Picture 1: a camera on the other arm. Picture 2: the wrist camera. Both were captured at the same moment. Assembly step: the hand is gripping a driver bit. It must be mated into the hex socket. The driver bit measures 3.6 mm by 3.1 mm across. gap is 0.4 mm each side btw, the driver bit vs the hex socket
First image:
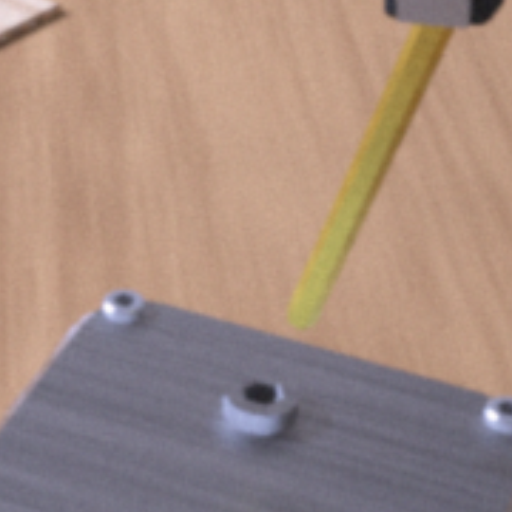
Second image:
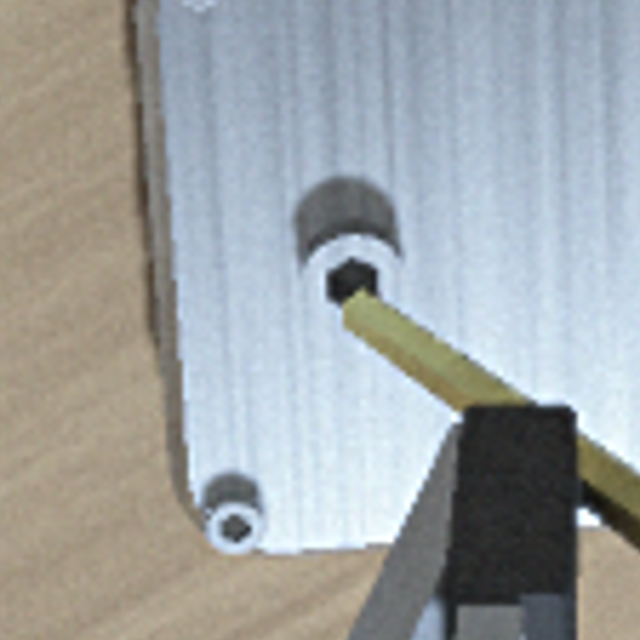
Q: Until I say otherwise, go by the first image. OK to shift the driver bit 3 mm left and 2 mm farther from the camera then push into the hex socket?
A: Not yet. Swing the driver bit's rear end 11° left and 18° farther from the camera, pivoting on its tip. Then make that move, and slide it straight in.

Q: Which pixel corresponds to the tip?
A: [300, 318]

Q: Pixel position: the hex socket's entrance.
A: [262, 391]

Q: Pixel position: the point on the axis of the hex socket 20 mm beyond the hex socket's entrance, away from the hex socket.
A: [276, 250]

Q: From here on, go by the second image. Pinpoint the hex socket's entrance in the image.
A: [353, 284]

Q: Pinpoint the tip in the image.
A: [362, 312]

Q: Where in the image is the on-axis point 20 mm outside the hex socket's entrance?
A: [358, 407]

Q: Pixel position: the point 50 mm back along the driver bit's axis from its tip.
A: [582, 469]

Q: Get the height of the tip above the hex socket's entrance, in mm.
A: 12 mm

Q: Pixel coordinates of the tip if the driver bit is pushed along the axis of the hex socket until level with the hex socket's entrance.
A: [358, 242]

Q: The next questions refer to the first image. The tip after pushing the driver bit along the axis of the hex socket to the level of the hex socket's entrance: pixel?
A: [290, 403]
